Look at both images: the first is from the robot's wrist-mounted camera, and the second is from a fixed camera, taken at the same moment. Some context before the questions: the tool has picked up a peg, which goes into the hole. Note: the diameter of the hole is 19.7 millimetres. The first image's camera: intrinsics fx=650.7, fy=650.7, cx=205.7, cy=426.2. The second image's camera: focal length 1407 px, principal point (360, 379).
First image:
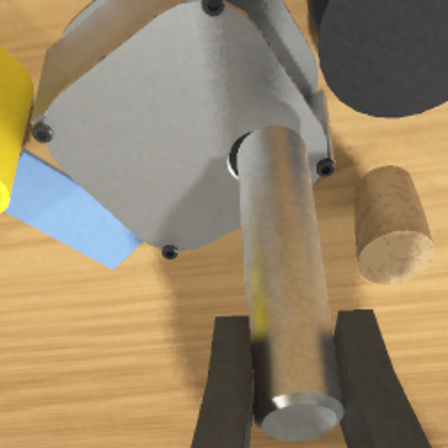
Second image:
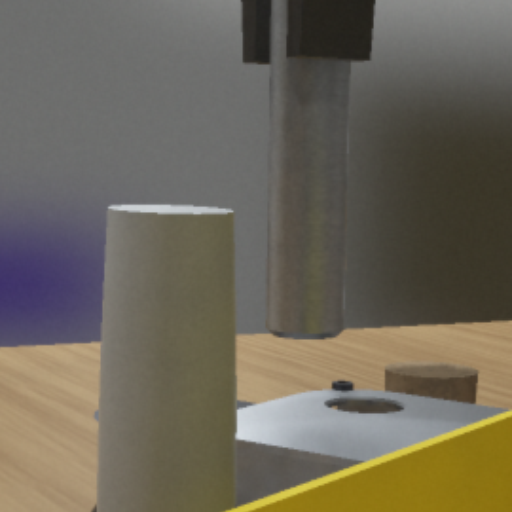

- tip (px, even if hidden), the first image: (271, 152)
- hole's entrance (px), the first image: (259, 159)
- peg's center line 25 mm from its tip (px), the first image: (277, 215)
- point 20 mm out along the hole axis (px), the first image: (262, 203)
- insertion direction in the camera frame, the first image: [0.01, -0.87, 0.49]
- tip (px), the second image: (304, 335)
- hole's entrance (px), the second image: (365, 404)
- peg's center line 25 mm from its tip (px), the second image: (306, 234)
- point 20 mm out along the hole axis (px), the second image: (368, 327)
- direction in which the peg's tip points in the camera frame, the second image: [-0.03, 0.99, 0.16]
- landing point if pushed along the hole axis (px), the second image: (302, 406)
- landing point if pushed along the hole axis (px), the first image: (268, 111)
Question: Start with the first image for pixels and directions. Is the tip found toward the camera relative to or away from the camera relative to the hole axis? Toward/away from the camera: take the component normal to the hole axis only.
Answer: toward
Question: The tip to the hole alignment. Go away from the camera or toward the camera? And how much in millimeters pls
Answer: 16.3 mm away
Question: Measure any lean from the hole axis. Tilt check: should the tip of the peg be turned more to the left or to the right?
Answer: right
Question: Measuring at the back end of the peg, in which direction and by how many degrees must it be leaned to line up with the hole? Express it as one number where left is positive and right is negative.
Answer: +2°
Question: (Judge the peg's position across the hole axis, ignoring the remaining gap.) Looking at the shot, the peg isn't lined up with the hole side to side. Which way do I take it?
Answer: Left
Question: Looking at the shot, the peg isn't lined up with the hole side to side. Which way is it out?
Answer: Right
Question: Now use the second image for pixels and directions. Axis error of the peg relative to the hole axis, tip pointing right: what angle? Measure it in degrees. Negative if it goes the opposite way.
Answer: 1
